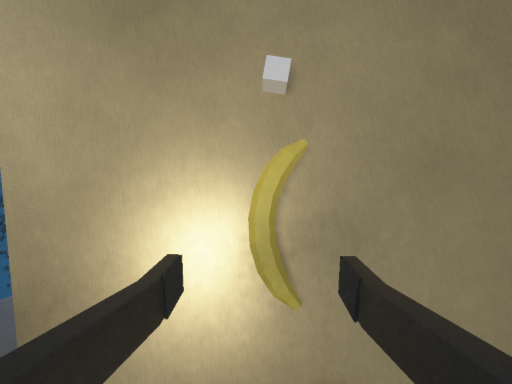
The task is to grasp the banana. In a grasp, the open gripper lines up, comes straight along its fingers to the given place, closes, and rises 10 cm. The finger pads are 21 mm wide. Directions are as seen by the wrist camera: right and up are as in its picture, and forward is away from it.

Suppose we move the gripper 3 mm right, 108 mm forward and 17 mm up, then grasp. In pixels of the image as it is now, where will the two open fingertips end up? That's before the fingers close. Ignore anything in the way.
[218, 219] and [305, 220]

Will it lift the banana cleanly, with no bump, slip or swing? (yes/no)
yes
